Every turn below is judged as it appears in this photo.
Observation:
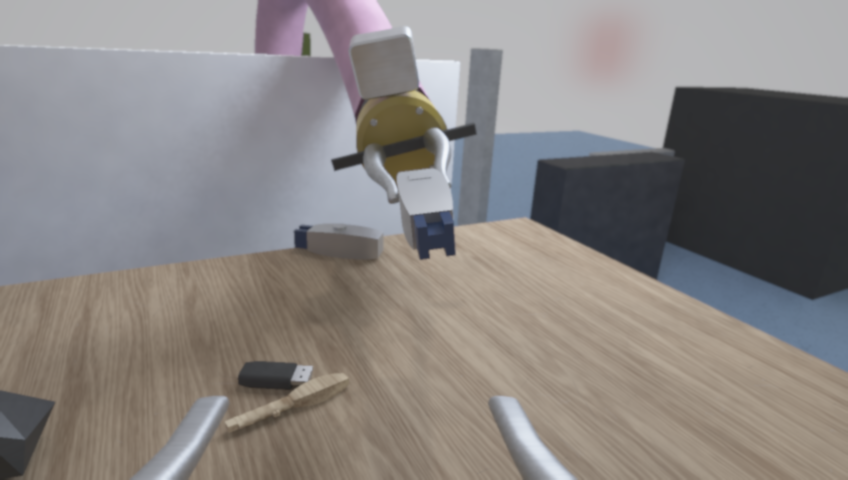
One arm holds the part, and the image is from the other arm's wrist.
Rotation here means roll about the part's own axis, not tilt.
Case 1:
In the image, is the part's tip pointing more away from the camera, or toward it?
toward
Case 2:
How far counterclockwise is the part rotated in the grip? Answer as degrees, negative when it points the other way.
-8
